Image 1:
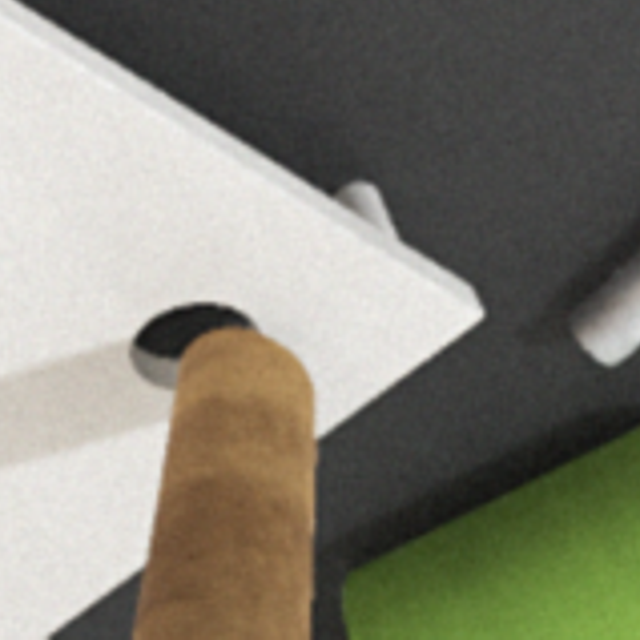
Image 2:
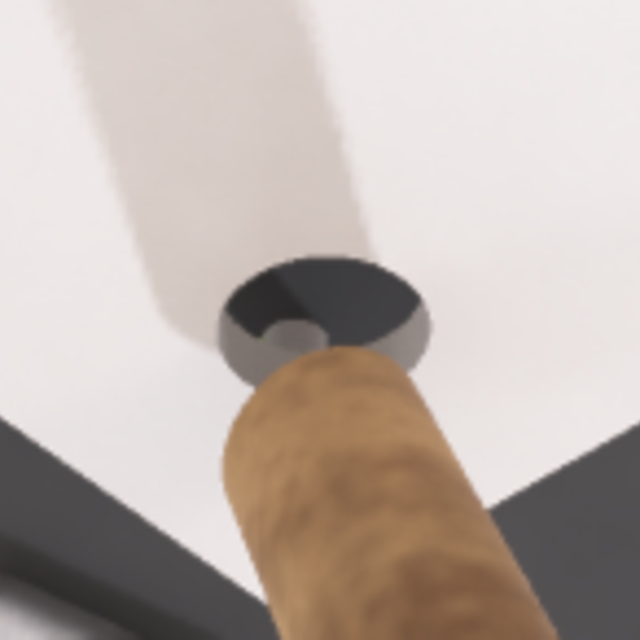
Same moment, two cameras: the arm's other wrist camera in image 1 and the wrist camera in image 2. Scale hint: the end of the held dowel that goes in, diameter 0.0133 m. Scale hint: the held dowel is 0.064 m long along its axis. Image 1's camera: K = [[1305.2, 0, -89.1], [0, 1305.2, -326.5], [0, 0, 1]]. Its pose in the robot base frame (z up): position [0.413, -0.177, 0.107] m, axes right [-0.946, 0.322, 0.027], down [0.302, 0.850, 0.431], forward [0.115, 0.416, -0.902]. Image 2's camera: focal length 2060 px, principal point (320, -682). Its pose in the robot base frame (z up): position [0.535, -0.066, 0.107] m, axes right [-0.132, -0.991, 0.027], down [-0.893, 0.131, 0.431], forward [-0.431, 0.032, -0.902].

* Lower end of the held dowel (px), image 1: (246, 389)
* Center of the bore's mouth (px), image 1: (195, 348)
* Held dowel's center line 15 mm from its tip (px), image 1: (234, 509)
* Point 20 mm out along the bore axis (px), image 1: (246, 550)
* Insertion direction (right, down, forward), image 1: [-0.03, -0.43, 0.90]
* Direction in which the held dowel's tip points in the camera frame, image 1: [0.31, -0.20, 0.93]
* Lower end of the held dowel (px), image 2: (325, 447)
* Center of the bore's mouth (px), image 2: (323, 331)
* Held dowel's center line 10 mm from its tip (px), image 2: (379, 560)
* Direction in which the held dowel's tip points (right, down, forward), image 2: [-0.31, -0.13, 0.94]
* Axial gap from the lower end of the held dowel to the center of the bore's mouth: 5 mm
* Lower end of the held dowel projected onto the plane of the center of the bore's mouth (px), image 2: (322, 373)
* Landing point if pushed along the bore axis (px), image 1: (233, 342)

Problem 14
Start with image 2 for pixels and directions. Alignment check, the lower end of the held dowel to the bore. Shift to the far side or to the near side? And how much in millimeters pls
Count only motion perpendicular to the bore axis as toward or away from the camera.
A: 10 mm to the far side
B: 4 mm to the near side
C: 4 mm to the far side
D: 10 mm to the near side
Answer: B

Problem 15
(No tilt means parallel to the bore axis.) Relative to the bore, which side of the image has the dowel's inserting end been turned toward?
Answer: Left

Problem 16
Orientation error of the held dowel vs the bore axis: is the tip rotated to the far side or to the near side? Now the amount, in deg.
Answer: 17° to the far side

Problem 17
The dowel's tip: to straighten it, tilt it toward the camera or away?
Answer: Toward, by 17°.
